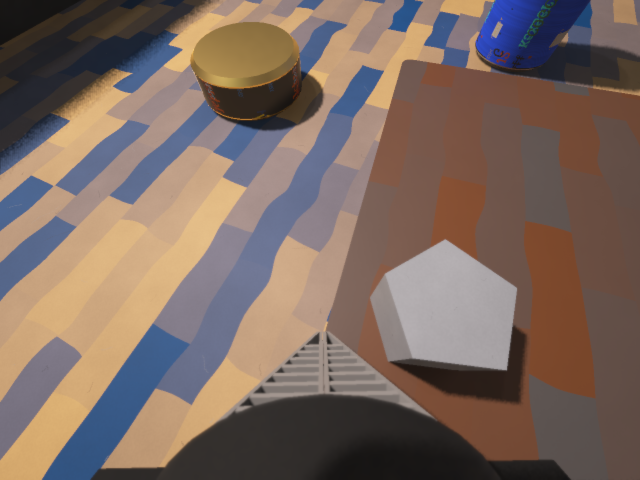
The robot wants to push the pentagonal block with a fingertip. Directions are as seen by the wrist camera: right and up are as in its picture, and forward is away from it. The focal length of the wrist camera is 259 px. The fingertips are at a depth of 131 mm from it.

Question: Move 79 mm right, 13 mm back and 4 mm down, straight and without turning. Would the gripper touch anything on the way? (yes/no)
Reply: yes

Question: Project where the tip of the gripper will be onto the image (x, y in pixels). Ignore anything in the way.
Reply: (498, 358)
